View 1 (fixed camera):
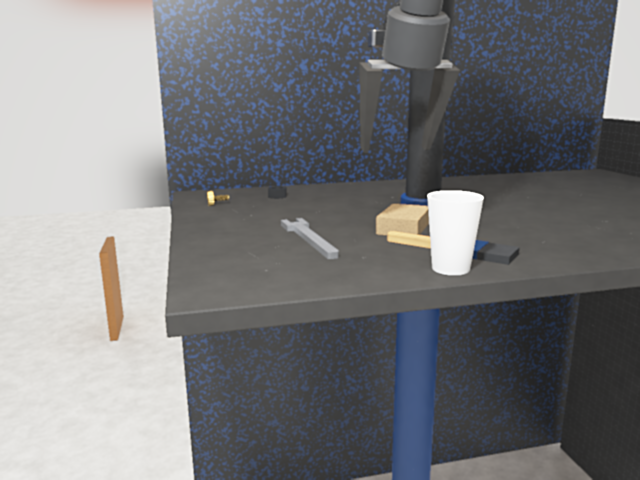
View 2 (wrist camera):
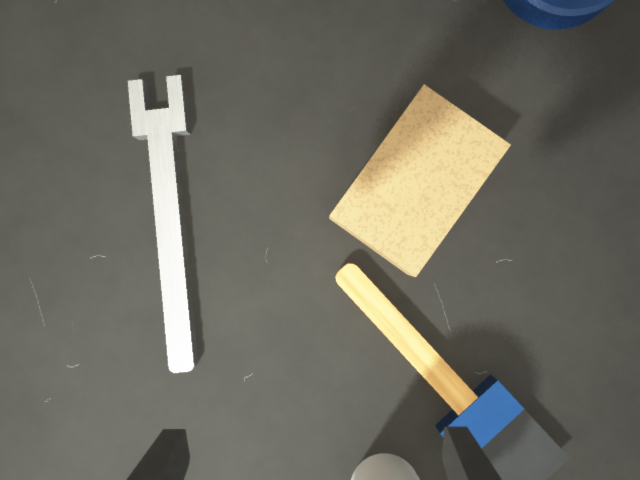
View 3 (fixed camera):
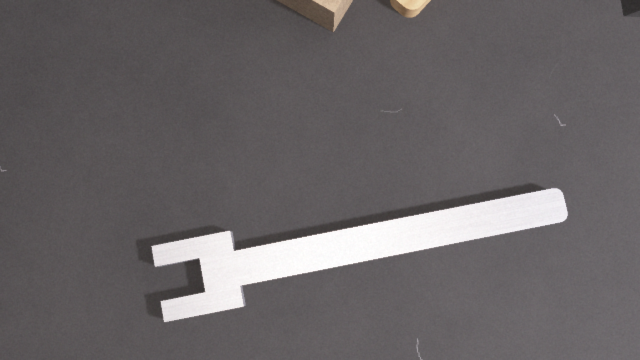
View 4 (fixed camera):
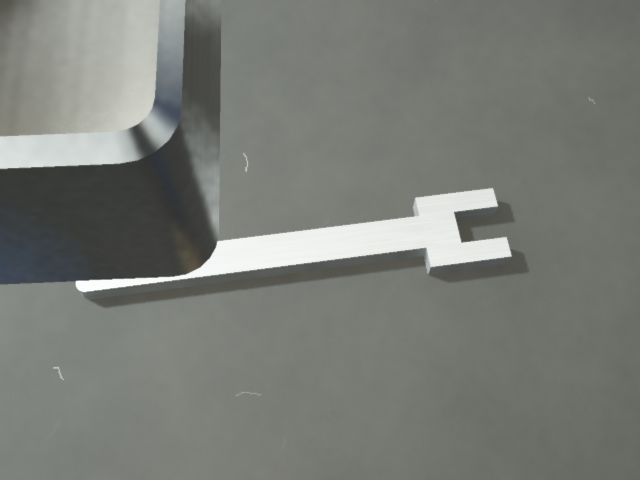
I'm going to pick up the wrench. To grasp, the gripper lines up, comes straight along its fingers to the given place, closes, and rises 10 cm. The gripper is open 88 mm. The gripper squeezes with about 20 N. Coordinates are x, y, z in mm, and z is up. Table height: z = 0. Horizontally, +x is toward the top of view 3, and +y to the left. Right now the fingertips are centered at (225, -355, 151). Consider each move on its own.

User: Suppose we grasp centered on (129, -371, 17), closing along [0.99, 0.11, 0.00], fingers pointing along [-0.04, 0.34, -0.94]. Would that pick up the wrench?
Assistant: No.

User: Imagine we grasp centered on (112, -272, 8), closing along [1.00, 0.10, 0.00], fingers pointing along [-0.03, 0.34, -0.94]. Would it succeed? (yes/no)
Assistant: yes

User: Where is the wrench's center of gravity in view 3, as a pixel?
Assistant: (343, 247)

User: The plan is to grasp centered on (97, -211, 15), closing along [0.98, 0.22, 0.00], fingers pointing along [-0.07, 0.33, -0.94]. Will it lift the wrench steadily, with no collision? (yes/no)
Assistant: no

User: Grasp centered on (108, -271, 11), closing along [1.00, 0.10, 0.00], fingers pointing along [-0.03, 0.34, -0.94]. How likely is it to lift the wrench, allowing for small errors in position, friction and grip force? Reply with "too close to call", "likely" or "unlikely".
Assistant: too close to call

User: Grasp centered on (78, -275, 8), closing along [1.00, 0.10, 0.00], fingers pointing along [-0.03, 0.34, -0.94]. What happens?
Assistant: It's held firmly, and lifts cleanly.
